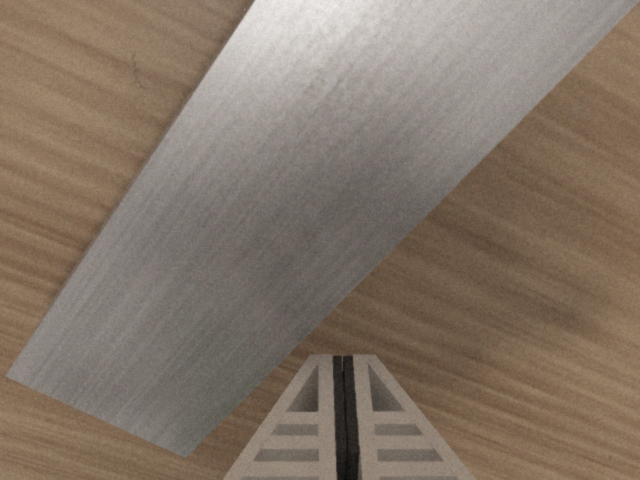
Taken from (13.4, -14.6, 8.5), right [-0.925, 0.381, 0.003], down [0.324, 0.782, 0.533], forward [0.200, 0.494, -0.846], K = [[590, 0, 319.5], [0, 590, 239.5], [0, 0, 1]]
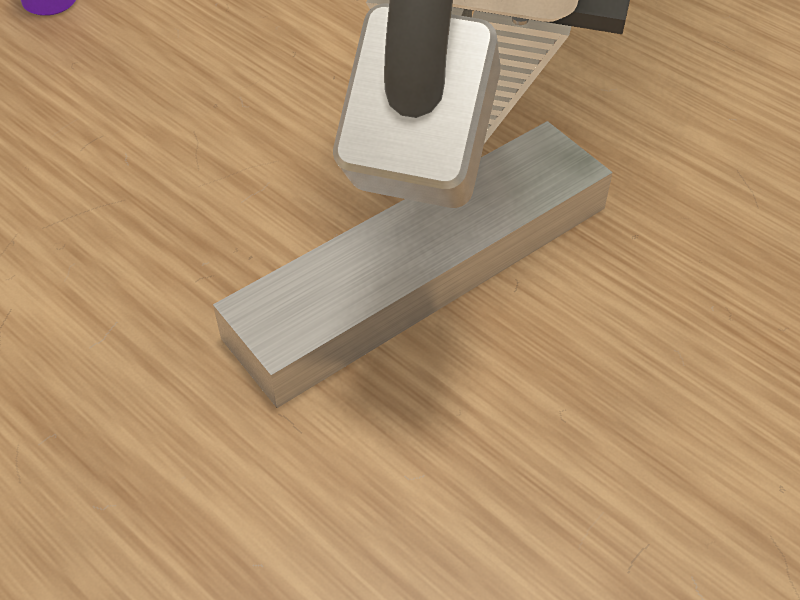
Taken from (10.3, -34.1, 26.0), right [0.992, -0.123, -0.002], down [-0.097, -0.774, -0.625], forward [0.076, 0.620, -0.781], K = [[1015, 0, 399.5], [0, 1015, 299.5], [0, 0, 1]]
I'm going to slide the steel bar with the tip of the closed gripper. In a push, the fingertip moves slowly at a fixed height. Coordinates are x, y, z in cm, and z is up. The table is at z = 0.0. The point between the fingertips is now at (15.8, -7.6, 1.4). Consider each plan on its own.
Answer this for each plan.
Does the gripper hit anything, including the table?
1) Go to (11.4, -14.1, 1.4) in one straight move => Yes.
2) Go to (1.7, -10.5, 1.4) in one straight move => No.
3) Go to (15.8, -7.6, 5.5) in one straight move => No.
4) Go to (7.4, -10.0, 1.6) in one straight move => No.
